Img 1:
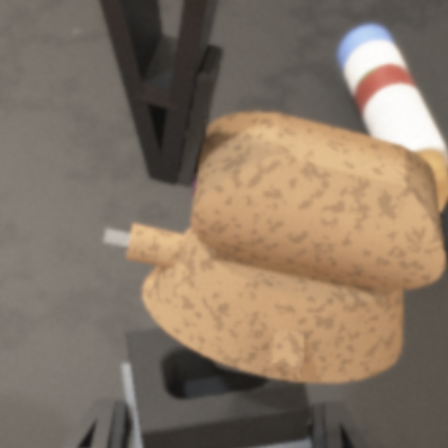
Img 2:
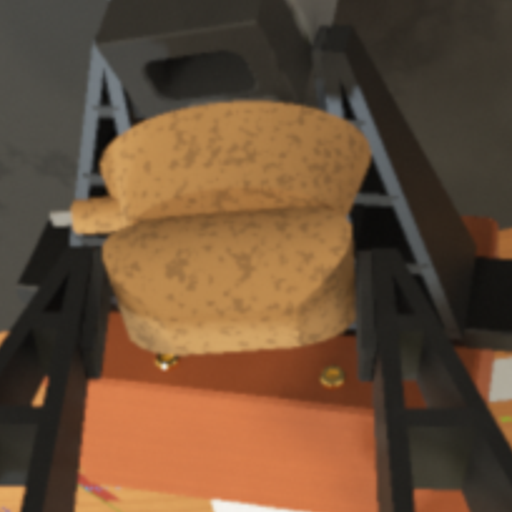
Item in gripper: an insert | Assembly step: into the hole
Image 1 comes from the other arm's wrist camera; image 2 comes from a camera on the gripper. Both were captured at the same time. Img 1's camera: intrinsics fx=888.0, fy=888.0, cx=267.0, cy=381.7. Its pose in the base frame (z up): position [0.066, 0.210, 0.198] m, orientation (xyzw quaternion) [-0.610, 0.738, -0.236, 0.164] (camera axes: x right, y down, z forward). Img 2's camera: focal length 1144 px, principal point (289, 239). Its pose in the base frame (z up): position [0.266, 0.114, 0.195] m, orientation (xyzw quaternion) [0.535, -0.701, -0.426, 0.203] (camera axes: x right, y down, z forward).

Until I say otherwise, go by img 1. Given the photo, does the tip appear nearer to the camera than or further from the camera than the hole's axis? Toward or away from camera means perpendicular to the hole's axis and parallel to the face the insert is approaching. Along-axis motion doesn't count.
Nearer
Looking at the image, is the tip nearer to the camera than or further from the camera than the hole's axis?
Nearer
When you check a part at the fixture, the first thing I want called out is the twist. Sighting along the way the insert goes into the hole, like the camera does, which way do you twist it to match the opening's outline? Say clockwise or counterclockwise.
counterclockwise
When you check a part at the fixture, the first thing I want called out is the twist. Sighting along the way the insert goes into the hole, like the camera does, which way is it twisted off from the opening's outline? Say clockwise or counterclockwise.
clockwise
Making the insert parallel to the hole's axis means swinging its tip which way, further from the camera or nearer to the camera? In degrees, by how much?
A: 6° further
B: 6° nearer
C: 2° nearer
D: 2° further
A
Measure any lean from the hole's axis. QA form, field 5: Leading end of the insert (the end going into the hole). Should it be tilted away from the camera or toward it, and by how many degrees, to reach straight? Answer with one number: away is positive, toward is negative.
6°
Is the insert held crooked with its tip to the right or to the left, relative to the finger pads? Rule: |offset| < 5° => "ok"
ok
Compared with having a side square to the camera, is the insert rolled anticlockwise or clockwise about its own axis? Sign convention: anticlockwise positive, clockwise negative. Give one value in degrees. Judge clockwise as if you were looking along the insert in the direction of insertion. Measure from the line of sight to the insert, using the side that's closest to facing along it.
14
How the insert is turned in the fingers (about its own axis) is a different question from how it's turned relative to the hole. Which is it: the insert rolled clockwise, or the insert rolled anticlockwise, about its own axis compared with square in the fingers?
Anticlockwise
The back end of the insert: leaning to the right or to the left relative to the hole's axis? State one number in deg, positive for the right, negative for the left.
12
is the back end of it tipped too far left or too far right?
right
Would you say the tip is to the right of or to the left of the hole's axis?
Right
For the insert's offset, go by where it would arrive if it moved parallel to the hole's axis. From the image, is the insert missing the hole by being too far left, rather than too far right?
No
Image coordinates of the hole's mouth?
(216, 368)
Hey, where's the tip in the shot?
(259, 358)
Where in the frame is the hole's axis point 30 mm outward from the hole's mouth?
(216, 251)
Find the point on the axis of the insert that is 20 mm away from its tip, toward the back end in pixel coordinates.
(292, 272)
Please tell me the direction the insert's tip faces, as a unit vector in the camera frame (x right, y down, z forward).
[-0.25, 0.60, 0.76]
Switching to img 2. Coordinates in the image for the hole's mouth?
(199, 78)
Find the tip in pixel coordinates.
(236, 115)
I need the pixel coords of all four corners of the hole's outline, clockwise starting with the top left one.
(137, 64), (237, 50), (260, 92), (163, 104)
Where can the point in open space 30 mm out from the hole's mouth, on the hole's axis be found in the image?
(157, 232)
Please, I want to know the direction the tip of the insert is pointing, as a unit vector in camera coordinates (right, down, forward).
[-0.02, -0.75, 0.66]
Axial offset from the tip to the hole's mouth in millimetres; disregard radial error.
6.0 mm
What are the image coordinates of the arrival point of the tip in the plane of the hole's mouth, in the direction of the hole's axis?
(243, 86)
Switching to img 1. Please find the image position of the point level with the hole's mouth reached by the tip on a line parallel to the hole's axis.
(257, 378)
